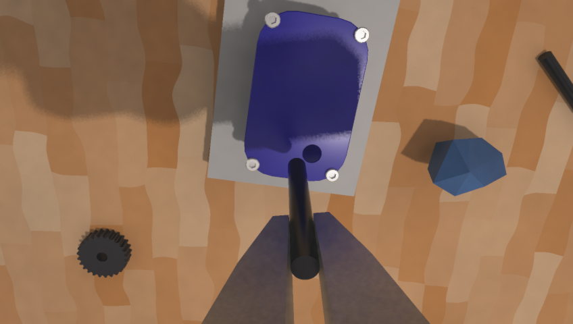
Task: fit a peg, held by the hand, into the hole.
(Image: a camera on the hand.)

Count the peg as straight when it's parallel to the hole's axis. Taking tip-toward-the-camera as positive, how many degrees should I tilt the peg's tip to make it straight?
-2.2 degrees

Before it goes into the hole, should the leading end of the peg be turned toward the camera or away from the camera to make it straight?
away

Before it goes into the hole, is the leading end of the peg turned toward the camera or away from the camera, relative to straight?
toward

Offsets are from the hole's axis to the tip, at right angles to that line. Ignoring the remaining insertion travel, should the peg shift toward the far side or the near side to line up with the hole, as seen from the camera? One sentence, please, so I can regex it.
It should shift toward the far side.

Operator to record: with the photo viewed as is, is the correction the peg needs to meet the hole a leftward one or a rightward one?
Rightward

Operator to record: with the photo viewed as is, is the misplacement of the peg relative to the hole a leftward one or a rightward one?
Leftward

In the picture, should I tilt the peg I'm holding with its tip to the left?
Yes

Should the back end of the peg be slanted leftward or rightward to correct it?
It should be slanted rightward.
